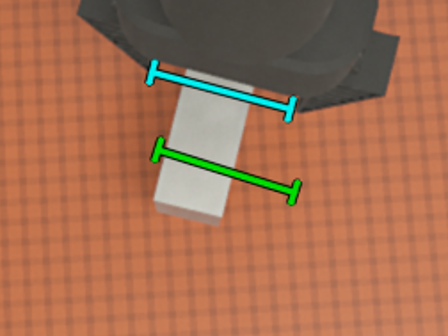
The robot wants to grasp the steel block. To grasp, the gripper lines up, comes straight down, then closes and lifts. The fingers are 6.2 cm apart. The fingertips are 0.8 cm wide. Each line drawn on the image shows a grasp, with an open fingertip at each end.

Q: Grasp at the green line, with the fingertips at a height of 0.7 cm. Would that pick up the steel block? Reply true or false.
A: true
